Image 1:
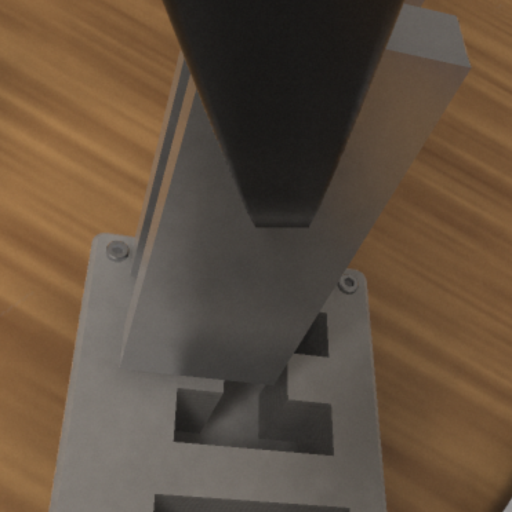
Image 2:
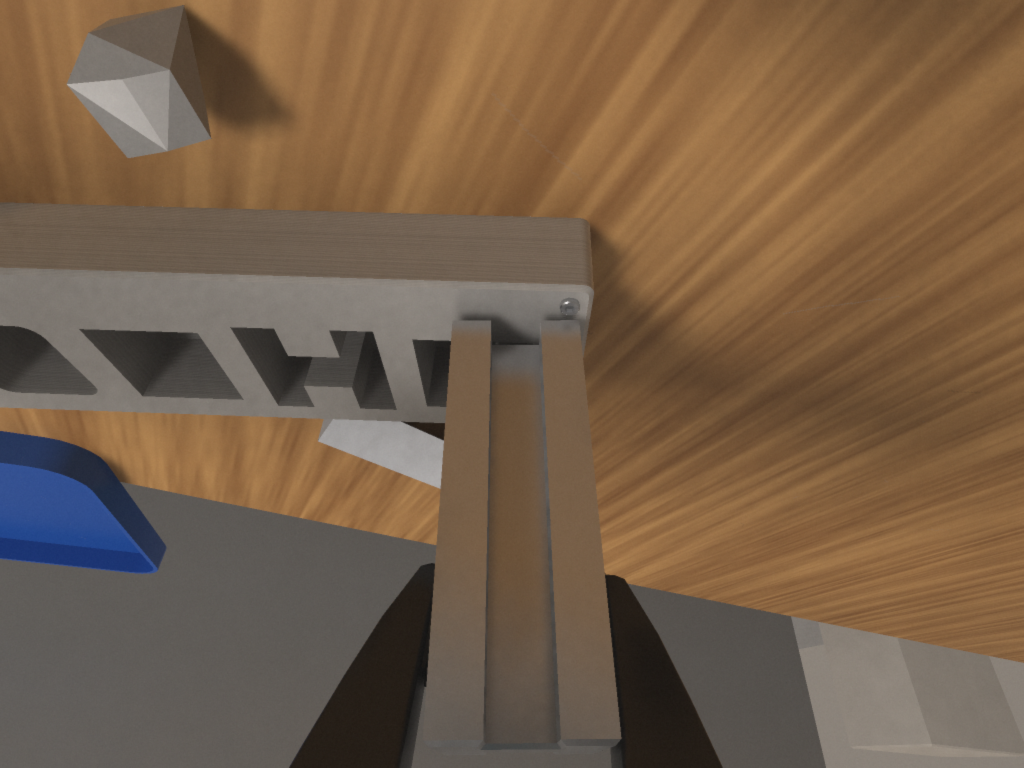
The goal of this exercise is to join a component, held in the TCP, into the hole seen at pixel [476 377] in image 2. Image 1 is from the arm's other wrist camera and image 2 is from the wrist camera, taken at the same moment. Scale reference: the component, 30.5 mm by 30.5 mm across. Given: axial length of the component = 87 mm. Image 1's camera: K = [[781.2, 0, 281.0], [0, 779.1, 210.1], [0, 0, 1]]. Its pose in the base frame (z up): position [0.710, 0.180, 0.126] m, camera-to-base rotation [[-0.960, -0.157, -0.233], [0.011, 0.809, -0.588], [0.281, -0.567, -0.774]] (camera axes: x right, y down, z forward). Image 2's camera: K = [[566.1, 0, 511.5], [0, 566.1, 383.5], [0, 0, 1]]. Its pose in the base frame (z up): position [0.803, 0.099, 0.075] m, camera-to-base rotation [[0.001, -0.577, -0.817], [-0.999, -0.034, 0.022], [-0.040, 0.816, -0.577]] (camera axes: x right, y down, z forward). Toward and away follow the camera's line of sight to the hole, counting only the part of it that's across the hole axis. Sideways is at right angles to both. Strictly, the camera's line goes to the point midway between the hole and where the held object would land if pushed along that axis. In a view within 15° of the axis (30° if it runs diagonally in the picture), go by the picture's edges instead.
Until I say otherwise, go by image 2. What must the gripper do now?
Swing the component's rear end 3° to the left, pivoting on its tip. Shift the component 1.03 cm to the left and 1.33 cm further from the camera. Then guide it straight in.
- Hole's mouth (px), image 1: (256, 372)
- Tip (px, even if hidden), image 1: (200, 312)
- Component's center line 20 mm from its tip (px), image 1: (221, 258)
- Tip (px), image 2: (515, 356)
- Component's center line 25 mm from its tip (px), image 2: (516, 439)
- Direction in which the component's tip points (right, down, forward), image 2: [-0.01, -0.82, 0.58]
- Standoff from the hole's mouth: 0.19 cm
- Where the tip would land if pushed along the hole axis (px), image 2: (515, 351)
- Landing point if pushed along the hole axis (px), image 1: (198, 316)
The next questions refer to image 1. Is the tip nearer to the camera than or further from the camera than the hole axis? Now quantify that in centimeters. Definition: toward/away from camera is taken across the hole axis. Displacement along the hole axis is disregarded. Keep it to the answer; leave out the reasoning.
0.52 cm further
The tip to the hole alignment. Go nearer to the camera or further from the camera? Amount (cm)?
0.52 cm nearer
